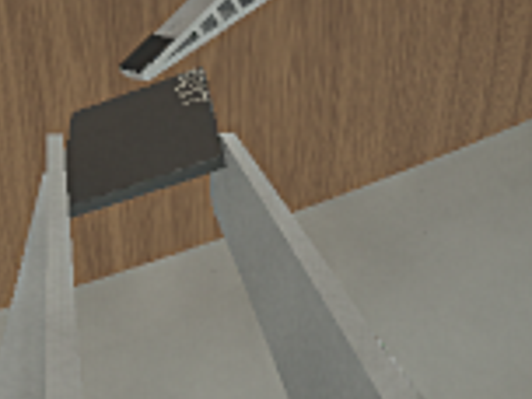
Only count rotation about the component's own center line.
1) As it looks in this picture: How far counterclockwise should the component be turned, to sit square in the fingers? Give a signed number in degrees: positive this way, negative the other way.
-24

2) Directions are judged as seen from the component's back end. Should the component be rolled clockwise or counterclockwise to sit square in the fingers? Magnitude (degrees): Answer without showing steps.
Clockwise, 24°

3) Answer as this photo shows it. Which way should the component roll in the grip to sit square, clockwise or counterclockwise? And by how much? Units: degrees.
Clockwise, 24°

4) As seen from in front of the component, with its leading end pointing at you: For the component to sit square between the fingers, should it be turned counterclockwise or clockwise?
Counterclockwise
